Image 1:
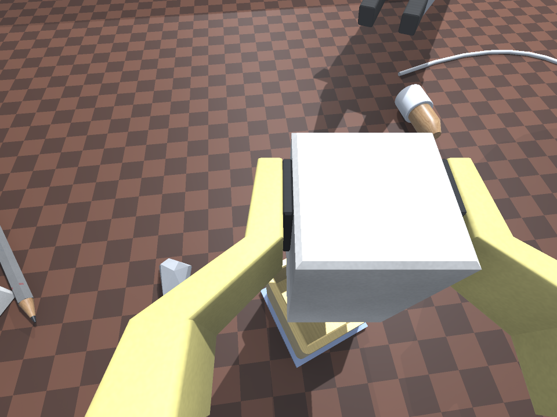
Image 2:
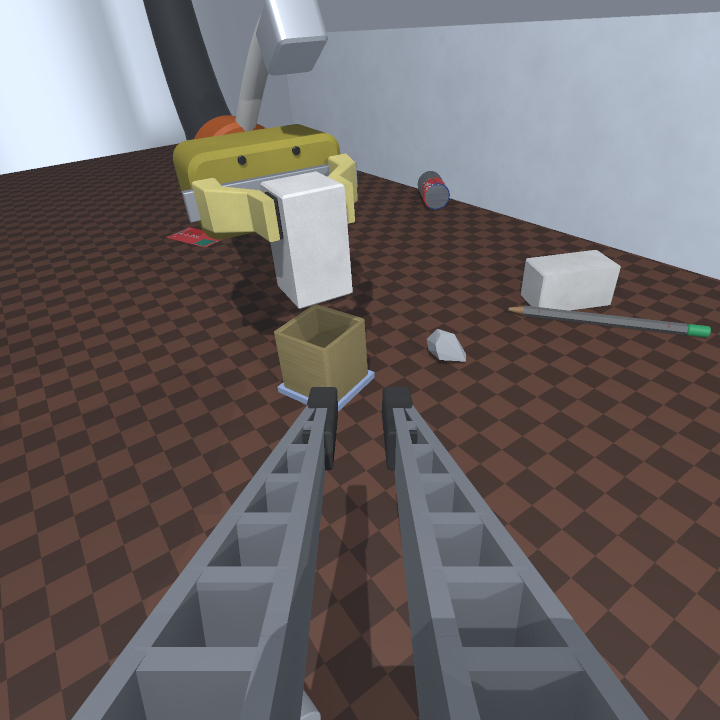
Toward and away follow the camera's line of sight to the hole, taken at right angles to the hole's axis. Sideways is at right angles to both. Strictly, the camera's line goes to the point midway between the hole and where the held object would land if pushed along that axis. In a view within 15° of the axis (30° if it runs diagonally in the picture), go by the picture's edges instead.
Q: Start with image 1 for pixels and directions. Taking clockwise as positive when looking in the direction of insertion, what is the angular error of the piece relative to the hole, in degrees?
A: 27°

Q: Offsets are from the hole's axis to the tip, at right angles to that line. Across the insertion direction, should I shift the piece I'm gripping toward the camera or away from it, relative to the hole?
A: I should shift it away from the camera.

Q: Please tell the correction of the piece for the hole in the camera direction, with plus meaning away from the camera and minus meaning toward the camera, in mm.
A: +1 mm
